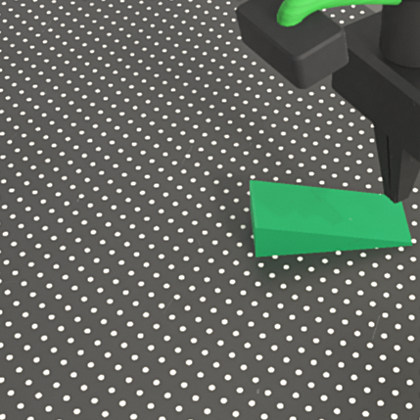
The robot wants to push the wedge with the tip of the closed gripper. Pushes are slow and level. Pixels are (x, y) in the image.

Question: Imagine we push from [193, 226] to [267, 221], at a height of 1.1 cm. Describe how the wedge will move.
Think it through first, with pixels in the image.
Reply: In the image, it goes mostly right.
The center of mass is at [309, 219].
The push's line passes through the center of mass.
Pushing right, through the center of mass, slides it with almost no turn.
Answer: It slides along with almost no turn.
